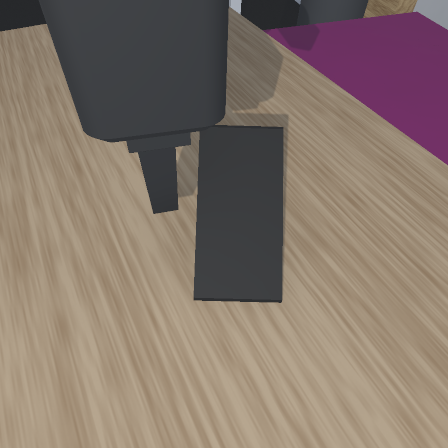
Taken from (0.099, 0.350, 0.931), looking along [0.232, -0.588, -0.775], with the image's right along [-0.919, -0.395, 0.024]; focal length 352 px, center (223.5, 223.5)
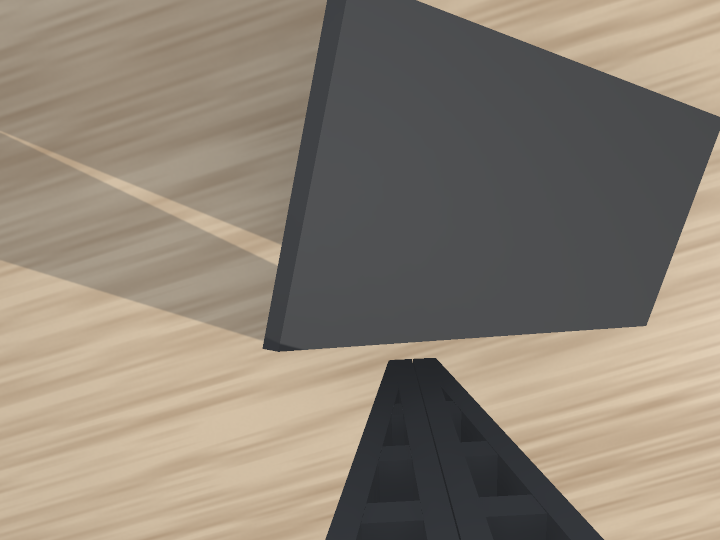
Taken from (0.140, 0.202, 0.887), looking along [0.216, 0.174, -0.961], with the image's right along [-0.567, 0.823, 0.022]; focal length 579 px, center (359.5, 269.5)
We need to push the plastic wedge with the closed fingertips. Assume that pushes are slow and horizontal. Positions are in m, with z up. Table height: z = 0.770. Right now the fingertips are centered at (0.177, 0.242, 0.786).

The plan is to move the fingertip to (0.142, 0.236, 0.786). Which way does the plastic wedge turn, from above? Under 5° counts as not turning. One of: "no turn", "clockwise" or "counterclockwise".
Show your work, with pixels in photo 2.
The push goes from (413, 391) to (498, 223).
In photo 2, it goes mostly up.
The center of mass is at (463, 186).
The push's line passes right of the center of mass.
Pushing up, right of the center of mass, turns it counterclockwise.
Answer: counterclockwise
